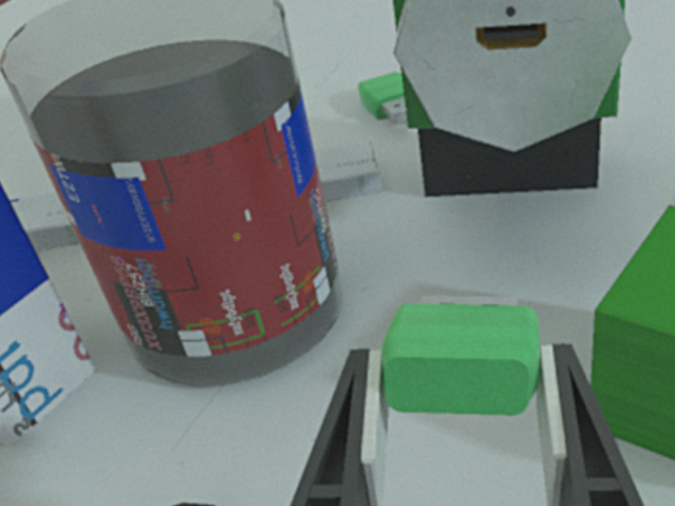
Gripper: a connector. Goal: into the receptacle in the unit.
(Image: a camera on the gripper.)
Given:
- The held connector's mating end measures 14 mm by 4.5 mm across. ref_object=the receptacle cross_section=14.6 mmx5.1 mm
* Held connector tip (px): (470, 310)
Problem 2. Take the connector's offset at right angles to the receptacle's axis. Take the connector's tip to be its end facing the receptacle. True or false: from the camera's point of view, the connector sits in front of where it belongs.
False
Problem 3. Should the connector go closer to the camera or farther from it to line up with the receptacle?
Closer
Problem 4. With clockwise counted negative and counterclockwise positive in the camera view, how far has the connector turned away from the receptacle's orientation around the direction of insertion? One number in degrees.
-2.8°
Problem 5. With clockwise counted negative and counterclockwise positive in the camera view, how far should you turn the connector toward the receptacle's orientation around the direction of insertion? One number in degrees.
+2.8°
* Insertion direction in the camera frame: [0.01, -0.67, 0.74]
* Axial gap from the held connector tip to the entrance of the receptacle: 72 mm
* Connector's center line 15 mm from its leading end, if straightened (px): (470, 382)
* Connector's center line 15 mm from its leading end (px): (463, 348)
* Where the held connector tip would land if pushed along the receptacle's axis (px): (469, 89)
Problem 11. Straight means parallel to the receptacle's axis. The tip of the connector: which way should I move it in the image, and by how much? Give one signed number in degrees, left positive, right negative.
2.2°
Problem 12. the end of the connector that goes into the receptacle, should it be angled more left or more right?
left
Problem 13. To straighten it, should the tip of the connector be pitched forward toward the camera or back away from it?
The tip should be pitched forward toward the camera.
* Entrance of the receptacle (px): (511, 37)
